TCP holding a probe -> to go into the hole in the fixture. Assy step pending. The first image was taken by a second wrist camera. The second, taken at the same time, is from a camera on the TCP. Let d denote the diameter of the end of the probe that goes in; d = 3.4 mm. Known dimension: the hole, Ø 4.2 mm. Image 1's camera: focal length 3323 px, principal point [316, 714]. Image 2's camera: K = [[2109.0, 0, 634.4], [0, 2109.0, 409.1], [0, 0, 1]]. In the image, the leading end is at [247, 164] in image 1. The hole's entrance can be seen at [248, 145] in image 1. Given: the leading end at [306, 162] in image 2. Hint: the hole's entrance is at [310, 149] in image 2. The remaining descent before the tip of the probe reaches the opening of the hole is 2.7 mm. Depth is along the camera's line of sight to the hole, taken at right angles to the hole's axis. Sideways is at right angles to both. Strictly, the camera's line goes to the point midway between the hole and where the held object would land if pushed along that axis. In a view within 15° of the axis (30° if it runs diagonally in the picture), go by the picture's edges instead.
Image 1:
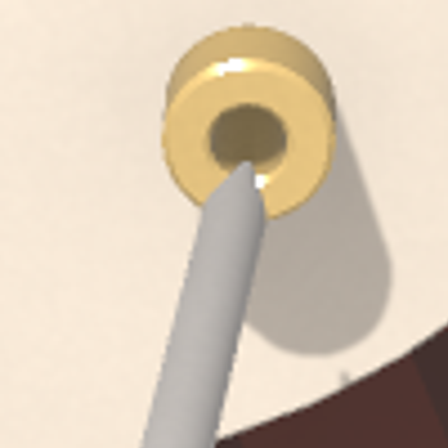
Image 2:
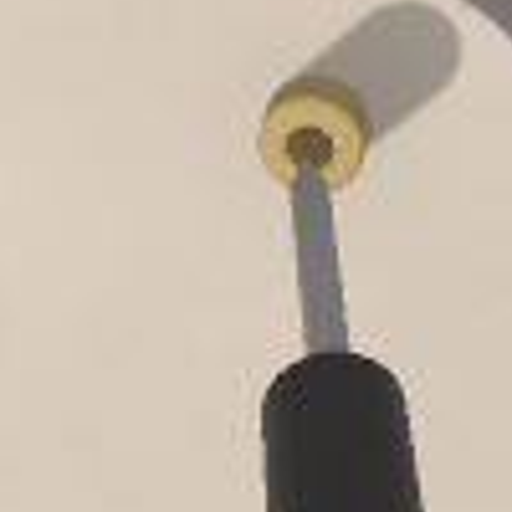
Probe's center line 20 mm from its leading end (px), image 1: [195, 375]
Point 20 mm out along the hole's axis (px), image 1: [241, 299]
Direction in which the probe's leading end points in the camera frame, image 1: [0.11, -0.64, 0.76]
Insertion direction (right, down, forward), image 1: [0.00, -0.53, 0.85]
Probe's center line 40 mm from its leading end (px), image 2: [335, 422]
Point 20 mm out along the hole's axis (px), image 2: [277, 254]
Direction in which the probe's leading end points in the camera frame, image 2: [-0.18, -0.56, 0.81]
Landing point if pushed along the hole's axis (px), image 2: [310, 149]
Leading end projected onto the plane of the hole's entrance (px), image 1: [248, 145]
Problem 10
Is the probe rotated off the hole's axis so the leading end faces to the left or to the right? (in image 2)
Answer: Left
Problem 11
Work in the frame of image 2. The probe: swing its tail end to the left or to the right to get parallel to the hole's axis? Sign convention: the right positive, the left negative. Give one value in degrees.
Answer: -11
